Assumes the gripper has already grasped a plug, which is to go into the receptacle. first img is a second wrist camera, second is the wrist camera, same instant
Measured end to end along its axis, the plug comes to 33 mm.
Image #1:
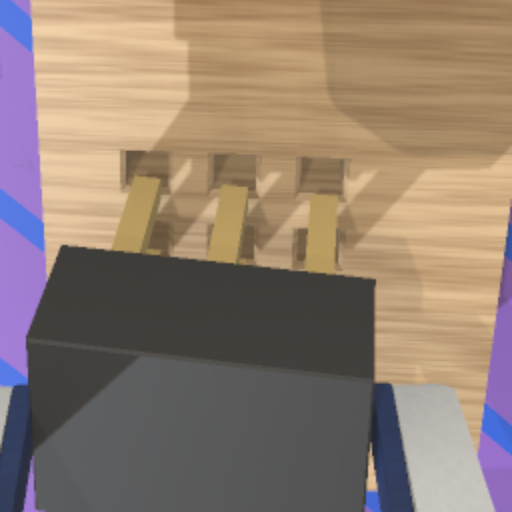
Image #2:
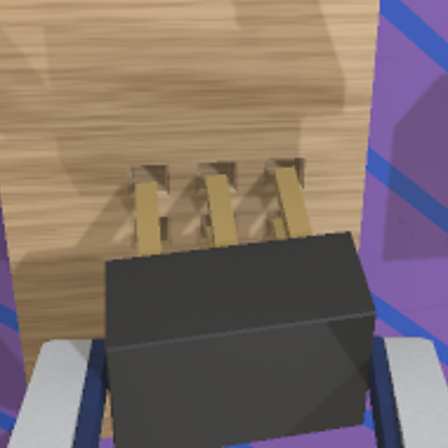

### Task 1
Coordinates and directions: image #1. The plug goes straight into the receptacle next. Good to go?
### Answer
Not yet. Swing the plug's tail end 5° right, pivoting on its leading end. Shift the plug 2 mm closer to the camera. Then slide it straight in.
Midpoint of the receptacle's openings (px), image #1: (233, 211)
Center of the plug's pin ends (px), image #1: (234, 233)
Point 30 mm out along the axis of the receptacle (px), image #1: (222, 402)
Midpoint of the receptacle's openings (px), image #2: (216, 204)
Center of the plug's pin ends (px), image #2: (216, 208)
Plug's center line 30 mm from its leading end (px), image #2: (240, 369)
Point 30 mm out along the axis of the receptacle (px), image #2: (223, 357)
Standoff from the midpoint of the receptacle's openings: 3 mm
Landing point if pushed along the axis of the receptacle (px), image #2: (215, 197)
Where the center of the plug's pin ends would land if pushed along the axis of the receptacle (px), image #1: (234, 219)
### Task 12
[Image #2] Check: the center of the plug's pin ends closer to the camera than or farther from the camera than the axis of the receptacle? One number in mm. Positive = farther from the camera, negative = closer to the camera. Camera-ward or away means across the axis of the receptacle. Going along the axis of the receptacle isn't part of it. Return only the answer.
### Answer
-2
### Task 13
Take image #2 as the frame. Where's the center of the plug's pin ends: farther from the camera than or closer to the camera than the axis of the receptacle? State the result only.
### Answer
Closer
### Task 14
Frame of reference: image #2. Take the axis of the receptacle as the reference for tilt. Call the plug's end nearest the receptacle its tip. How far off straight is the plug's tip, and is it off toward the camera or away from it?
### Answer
2°, toward the camera
